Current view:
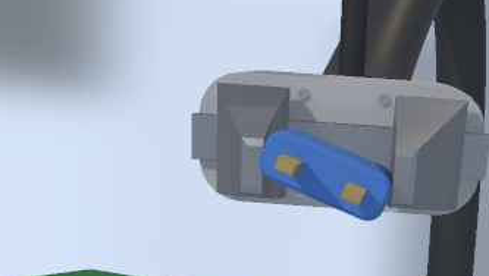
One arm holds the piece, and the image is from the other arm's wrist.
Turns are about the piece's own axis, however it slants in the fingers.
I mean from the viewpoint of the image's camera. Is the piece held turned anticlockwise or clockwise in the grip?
clockwise
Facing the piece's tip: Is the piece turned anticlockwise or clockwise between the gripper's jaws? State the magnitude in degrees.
19° clockwise
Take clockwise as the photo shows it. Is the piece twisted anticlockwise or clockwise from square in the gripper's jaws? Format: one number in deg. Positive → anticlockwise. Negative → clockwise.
-19
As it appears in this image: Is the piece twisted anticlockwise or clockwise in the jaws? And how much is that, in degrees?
19° clockwise
